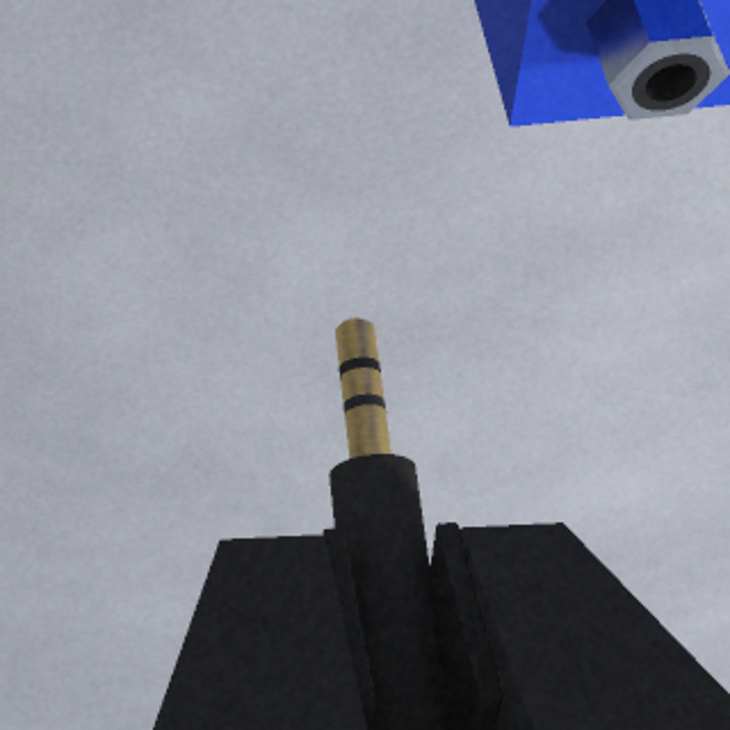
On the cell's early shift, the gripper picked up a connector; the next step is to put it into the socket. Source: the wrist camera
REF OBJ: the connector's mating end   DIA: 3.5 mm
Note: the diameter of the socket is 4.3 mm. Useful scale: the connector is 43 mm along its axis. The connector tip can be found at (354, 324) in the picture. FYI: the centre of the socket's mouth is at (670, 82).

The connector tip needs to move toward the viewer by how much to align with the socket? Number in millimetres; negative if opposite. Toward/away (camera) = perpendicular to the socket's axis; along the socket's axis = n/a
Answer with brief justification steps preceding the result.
Tip at (354, 324), socket at (670, 82)
Gap along the axis ≈ 11.9 mm
Pushed straight in, it lands at (336, 220)
Its miss has a component of 39.2 px away from the viewer
Scale that way ≈ 7.35 px/mm
Offset = 39.2 / 7.35 = 5.3 mm
=> 5.3
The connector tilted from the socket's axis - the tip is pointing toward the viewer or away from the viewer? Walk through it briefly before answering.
Tip at (354, 324)
30 mm back along its center line: (395, 662)
If it were straight, that would be at (409, 647)
The difference has a component of 15.4 px away from the viewer
At about 5.3 px/mm, that's 15.4 / 5.3 = 2.9 mm
Its tail end leans asin(2.9 / 30) = 6° that way, so its tip points toward the viewer
=> Toward
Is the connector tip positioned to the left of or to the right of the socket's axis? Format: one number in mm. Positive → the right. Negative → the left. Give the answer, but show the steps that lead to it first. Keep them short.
Tip at (354, 324), socket at (670, 82)
Gap along the axis ≈ 11.9 mm
Pushed straight in, it lands at (336, 220)
Its miss has a component of 358.2 px to the left
Scale that way ≈ 11.6 px/mm
Offset = 358.2 / 11.6 = 30.9 mm
=> -30.9
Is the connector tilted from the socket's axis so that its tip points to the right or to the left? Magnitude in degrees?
3 degrees right
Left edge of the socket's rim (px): (645, 90)
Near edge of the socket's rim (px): (669, 65)
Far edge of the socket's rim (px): (672, 99)
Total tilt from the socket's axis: 6 degrees
